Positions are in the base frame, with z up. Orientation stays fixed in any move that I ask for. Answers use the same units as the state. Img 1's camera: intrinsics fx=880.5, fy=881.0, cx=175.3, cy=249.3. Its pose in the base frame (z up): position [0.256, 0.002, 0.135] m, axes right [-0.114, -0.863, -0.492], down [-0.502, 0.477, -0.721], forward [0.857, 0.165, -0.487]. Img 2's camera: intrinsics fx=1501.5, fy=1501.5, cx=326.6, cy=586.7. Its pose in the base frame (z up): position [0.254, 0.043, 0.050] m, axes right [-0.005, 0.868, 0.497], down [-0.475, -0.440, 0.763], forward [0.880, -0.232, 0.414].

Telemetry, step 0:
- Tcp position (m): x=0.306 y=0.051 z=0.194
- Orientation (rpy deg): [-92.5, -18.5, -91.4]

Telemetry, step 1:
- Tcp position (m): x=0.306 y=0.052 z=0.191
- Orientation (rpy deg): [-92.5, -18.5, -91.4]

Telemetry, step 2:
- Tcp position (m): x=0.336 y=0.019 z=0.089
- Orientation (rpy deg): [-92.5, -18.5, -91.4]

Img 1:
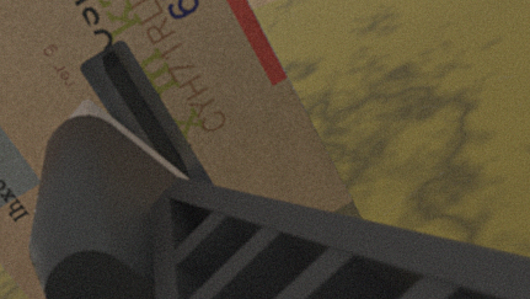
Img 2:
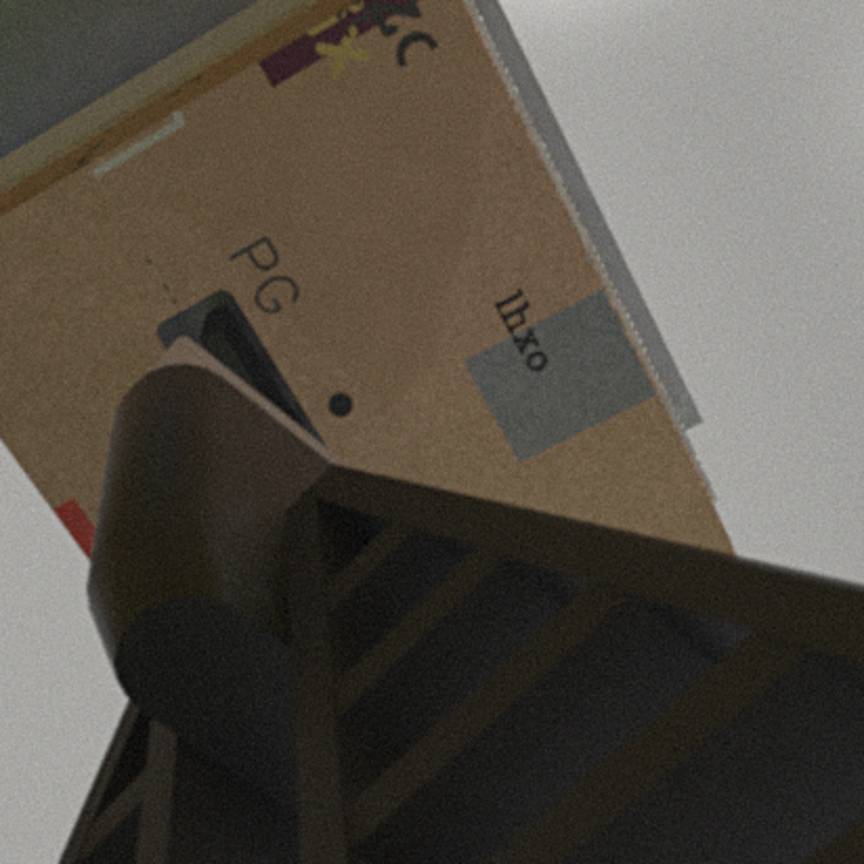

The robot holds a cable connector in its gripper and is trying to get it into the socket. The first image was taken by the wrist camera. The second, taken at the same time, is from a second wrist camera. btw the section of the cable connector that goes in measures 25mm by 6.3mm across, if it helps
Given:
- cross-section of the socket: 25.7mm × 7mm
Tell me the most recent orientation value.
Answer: [-92.5, -18.5, -91.4]
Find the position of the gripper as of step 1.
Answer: x=0.306 y=0.052 z=0.191
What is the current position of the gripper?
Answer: x=0.336 y=0.019 z=0.089
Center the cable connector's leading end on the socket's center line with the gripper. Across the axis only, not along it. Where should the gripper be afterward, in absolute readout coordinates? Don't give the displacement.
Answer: x=0.336 y=0.017 z=0.090
